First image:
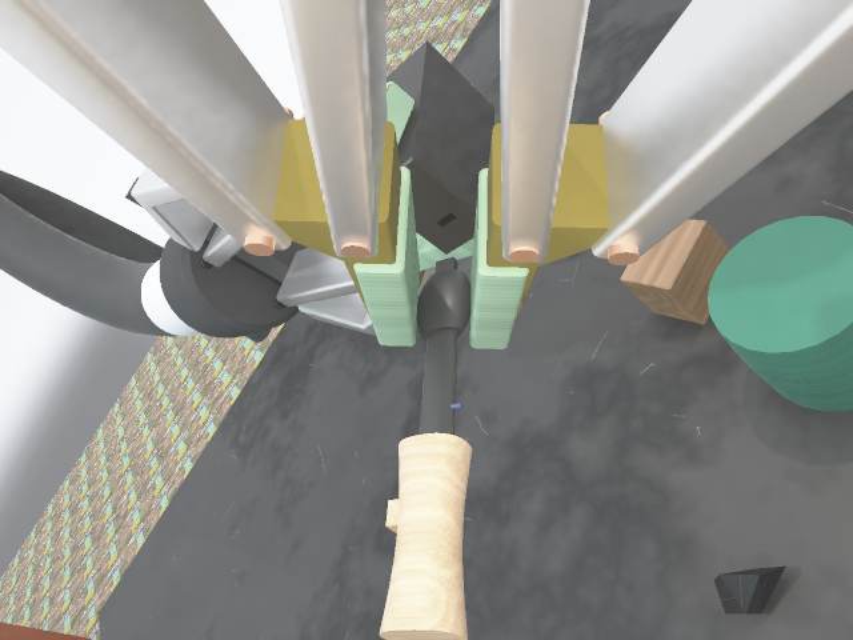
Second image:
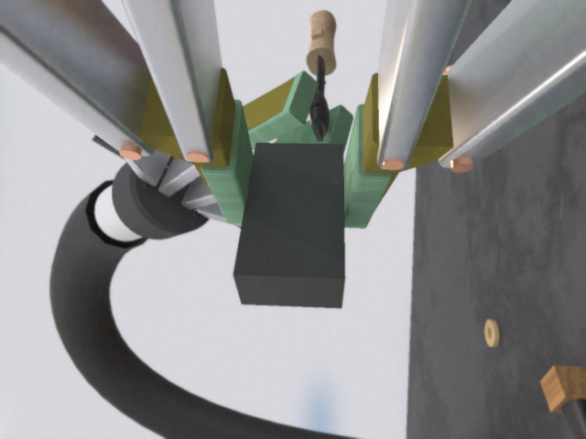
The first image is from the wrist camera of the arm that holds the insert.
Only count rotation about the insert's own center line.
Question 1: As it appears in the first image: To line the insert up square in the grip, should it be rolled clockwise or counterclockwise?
clockwise
